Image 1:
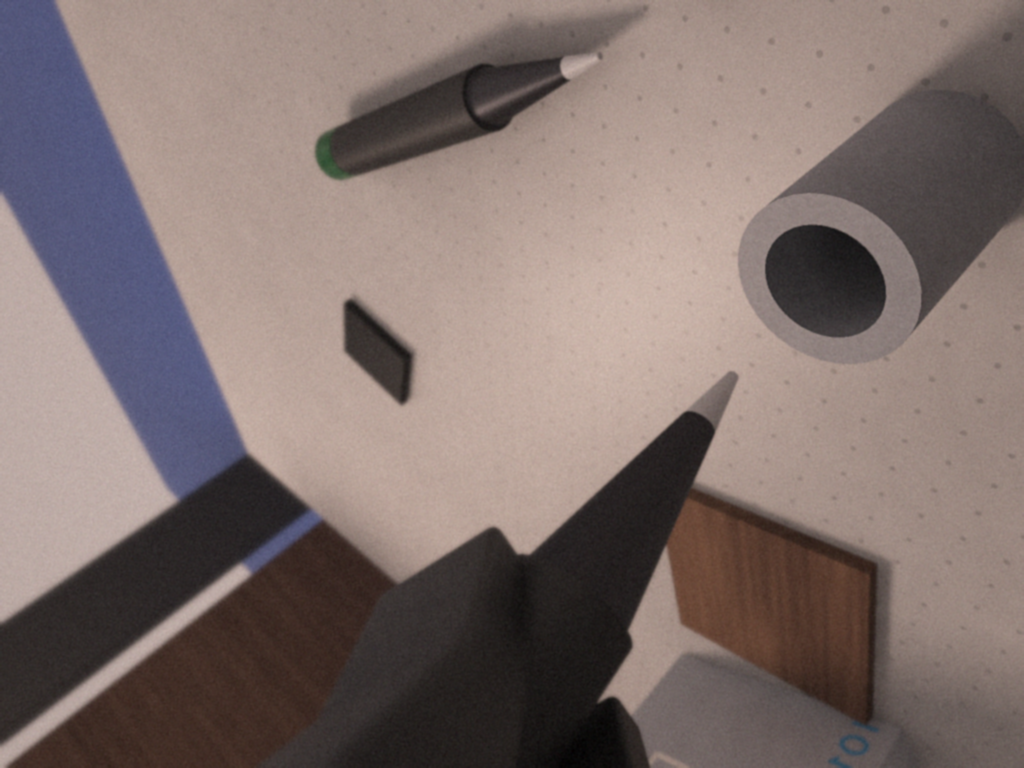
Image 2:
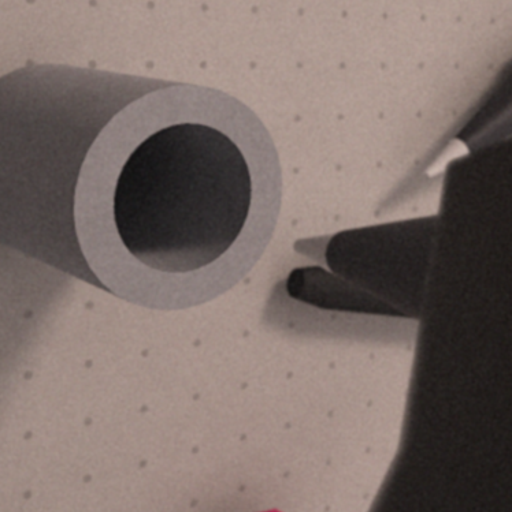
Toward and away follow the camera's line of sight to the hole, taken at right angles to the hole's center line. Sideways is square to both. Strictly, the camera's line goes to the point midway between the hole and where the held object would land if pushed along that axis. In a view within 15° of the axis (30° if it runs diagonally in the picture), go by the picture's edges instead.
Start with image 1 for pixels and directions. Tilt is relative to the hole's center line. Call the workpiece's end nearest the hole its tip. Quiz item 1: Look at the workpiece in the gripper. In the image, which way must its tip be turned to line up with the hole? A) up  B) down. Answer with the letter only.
B

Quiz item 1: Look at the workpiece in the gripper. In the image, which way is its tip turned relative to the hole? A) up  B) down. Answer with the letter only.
A

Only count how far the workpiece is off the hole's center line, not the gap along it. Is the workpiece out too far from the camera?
No

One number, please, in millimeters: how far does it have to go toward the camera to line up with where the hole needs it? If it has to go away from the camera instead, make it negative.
-1.4 mm

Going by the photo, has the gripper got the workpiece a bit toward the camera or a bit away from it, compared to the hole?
A bit toward the camera, 1.4 mm.
